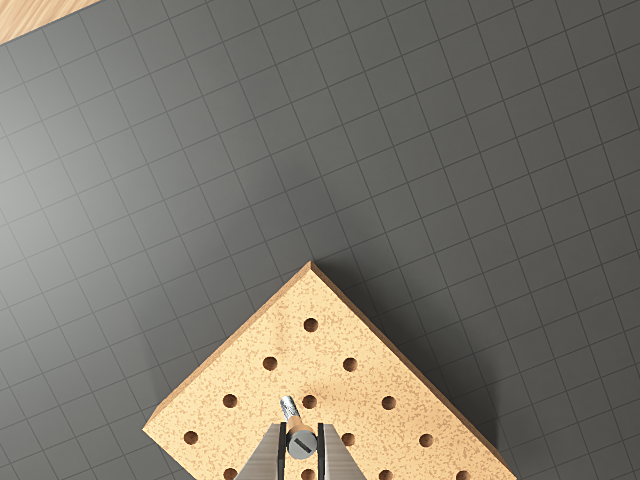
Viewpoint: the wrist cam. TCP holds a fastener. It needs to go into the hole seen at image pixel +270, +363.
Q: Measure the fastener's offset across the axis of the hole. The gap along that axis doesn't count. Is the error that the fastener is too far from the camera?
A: Yes
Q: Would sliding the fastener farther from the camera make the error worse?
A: Yes
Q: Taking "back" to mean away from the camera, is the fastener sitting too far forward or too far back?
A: too far back
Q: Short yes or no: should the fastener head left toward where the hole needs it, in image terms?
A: Yes
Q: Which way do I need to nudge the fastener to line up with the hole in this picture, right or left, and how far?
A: Left, 8 mm
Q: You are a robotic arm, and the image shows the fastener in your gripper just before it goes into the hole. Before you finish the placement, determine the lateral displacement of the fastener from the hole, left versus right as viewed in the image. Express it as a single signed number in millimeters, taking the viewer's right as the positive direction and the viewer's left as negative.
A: +8 mm
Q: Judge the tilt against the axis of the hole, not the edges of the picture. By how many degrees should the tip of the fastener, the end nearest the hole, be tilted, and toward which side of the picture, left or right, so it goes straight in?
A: 12° to the right
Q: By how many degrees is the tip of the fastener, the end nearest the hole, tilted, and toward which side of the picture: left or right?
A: 12° to the left
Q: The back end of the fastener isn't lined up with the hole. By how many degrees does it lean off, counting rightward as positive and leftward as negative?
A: +12°
